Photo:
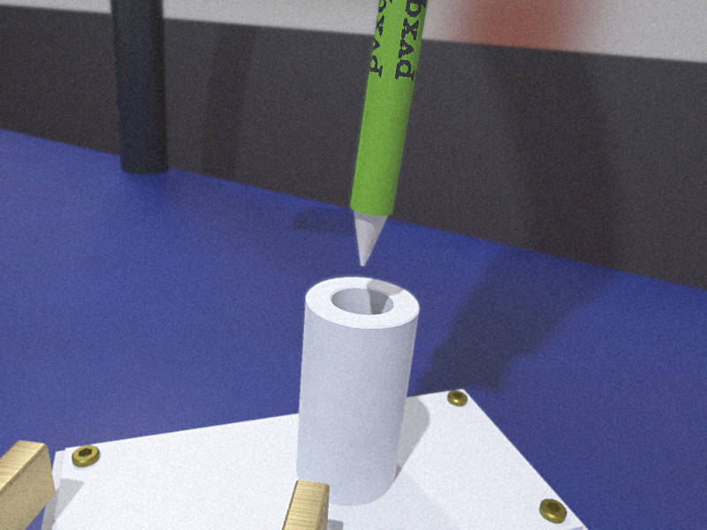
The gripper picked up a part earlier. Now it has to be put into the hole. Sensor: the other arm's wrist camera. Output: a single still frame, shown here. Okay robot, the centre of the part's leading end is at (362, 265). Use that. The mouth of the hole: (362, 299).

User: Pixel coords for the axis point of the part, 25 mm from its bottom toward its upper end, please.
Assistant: (379, 156)
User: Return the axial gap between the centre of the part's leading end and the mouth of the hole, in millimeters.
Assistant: 10.8
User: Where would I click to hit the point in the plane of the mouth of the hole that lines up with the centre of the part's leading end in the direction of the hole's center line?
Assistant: (358, 307)
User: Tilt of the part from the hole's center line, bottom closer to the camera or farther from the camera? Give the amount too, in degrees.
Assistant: 0°
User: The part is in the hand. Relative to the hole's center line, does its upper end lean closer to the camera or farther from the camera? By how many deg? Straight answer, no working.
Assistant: 0°
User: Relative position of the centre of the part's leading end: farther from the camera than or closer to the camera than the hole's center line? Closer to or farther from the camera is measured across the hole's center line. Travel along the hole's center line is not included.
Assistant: Closer
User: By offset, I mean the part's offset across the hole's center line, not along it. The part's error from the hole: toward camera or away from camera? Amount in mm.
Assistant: Toward camera, 4.4 mm.
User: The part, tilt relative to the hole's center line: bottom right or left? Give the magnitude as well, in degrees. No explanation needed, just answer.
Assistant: 3° left
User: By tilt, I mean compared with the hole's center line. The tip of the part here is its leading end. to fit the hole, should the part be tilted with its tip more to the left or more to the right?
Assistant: right
